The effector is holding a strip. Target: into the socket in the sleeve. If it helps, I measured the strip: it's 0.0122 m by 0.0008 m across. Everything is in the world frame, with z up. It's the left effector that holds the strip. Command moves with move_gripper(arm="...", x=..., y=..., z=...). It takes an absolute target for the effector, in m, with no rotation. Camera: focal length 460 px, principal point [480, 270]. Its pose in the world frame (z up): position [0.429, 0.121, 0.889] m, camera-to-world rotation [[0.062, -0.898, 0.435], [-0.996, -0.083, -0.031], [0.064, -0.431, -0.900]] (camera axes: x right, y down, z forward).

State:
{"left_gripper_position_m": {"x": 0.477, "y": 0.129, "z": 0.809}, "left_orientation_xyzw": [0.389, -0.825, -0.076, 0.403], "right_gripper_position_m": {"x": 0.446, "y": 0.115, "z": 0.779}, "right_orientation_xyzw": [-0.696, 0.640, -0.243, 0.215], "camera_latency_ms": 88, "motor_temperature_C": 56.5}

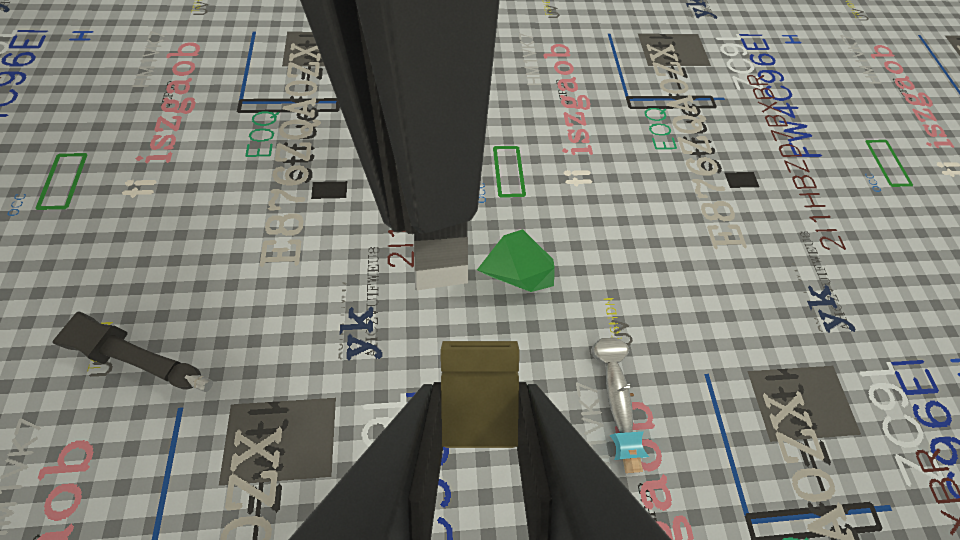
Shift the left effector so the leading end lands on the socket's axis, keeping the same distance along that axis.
move_gripper(arm="left", x=0.479, y=0.121, z=0.808)
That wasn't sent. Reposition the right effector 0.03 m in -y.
move_gripper(arm="right", x=0.446, y=0.085, z=0.779)
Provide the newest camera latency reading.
88 ms
